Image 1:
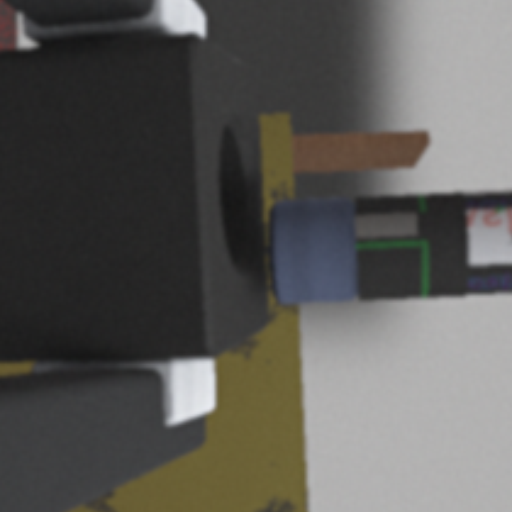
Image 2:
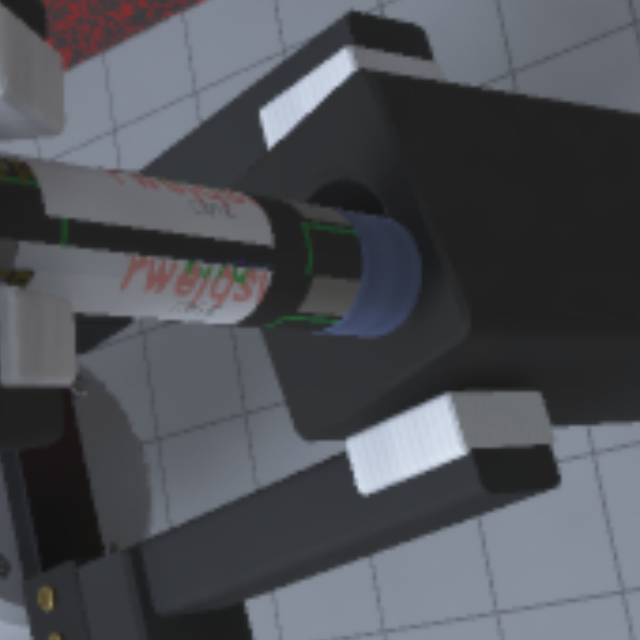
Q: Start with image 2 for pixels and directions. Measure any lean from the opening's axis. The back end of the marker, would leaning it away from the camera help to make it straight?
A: Yes

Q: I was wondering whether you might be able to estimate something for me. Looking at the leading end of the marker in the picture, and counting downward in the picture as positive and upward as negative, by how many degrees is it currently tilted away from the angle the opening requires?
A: +3°

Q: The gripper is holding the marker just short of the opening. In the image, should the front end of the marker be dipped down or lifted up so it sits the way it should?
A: up

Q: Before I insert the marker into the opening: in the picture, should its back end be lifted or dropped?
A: Dropped

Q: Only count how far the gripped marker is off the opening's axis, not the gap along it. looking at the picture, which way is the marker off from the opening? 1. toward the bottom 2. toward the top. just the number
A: 1

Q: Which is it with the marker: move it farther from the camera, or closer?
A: Move it farther from the camera, 11 mm.
